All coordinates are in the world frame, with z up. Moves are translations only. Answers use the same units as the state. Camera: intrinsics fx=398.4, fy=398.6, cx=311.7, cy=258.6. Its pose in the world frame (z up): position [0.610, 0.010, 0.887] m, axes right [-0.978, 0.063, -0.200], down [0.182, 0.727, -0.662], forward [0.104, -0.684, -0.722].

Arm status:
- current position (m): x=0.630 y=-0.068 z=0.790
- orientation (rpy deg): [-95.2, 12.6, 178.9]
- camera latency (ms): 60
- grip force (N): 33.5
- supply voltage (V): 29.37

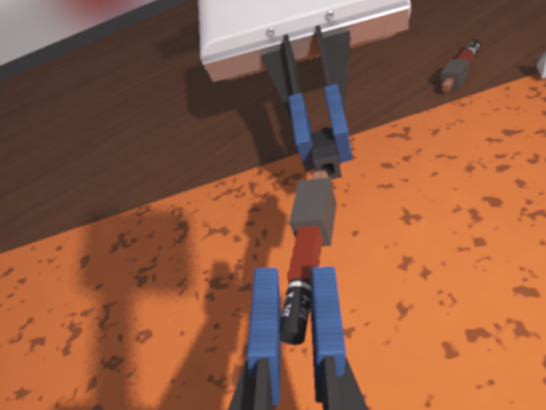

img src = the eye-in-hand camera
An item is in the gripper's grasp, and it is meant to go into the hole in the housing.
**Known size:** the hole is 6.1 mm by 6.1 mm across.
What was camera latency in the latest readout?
60 ms
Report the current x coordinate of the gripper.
0.630 m
